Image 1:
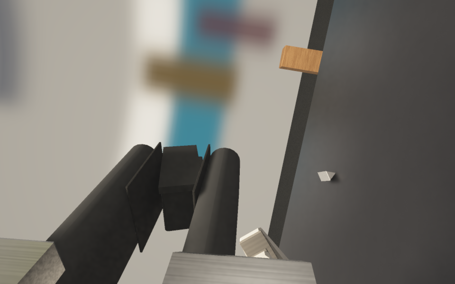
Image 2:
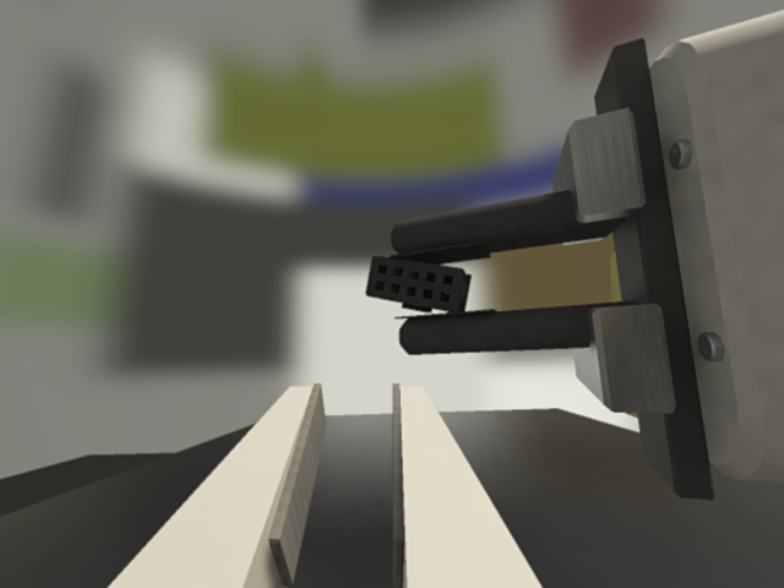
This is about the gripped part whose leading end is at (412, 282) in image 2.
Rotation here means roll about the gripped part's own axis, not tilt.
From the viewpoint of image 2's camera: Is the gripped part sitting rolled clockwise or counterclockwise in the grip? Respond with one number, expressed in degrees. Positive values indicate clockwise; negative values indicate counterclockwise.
16

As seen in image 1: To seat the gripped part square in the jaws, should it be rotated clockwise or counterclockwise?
Clockwise

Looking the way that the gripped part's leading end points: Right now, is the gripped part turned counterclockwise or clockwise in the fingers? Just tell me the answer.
Counterclockwise

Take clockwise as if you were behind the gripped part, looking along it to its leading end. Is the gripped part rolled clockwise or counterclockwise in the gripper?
Counterclockwise
